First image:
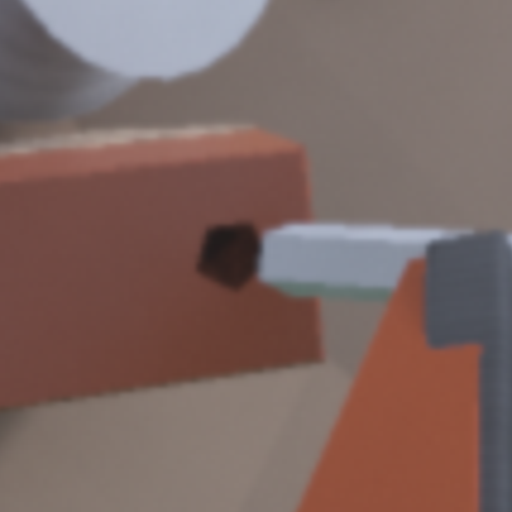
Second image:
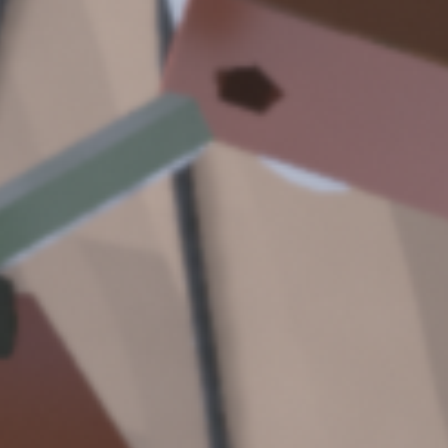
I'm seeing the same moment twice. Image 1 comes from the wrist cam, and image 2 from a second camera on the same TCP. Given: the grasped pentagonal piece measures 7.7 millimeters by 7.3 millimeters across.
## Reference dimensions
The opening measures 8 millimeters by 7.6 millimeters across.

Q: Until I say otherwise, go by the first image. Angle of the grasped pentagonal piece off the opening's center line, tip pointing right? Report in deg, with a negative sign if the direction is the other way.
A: -34
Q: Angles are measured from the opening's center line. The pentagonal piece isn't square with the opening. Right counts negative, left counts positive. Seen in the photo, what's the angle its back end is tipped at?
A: -34°
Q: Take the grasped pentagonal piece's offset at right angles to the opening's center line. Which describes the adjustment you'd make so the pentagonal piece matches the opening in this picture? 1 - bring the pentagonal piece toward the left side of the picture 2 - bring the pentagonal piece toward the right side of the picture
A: 1
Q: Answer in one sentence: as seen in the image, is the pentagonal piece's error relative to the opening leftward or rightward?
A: Its error is rightward.
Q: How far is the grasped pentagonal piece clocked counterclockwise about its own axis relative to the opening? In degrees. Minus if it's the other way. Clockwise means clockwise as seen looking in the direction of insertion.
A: 3
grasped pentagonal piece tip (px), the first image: (285, 258)
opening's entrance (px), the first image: (232, 255)
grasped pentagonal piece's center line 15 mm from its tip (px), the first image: (387, 265)
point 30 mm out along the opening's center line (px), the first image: (271, 290)
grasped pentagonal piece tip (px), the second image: (188, 122)
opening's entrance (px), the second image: (247, 89)
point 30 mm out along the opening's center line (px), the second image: (168, 319)
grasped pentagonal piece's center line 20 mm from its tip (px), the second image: (37, 209)
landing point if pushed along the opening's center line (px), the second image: (205, 73)
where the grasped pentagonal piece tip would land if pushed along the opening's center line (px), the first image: (276, 251)
